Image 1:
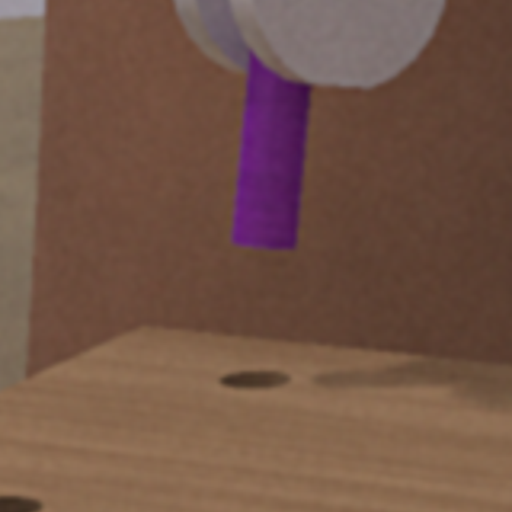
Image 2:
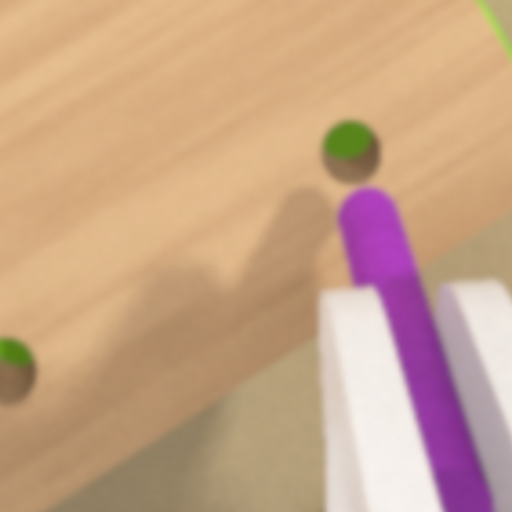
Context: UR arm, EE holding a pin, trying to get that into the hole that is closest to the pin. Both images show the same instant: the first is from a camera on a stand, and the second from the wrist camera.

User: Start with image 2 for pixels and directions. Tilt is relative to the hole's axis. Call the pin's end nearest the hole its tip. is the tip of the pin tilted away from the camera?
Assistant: no
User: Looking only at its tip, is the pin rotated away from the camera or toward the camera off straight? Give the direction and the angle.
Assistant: Toward the camera, 11°
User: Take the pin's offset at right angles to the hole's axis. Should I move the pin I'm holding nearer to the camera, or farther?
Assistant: I should move it nearer.
